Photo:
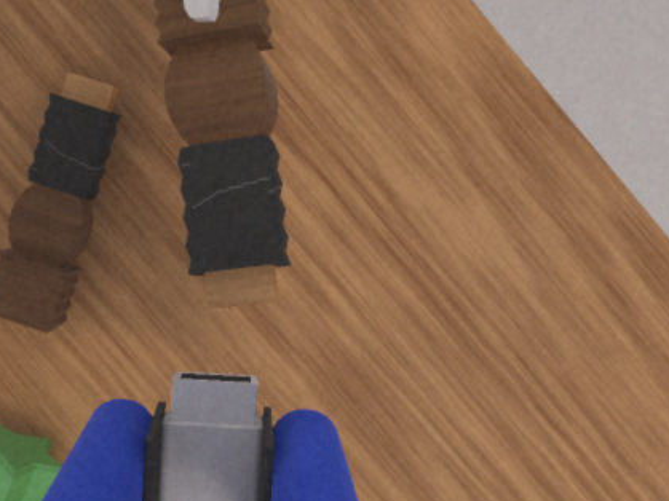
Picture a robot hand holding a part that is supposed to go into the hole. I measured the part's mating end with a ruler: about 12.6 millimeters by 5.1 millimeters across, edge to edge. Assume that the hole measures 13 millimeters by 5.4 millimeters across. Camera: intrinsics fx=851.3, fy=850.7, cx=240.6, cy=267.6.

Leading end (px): x=243, y=304
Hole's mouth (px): x=215, y=377
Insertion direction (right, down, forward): [-0.06, 1.00, 0.07]
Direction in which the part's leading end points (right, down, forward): [0.10, 0.99, -0.09]
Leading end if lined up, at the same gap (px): x=219, y=303
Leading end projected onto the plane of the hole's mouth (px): x=239, y=379
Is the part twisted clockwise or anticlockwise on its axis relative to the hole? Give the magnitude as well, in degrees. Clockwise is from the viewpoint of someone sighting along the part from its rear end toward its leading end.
Clockwise, 13°
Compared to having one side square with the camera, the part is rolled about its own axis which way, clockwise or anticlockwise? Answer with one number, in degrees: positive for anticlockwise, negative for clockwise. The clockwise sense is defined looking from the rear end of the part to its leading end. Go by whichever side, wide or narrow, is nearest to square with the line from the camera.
-13
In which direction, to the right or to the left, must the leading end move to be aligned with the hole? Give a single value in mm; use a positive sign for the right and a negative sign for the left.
-4.4
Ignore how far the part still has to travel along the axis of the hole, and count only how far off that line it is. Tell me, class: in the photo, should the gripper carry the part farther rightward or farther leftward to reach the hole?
It should carry it farther leftward.
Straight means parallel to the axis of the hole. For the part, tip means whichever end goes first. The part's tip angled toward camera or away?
toward
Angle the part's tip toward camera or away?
away
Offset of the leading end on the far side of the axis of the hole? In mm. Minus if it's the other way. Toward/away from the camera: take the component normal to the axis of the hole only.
-0.1
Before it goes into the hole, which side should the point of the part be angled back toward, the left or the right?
It should be angled back toward the left.
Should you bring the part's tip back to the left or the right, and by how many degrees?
The left, 9°
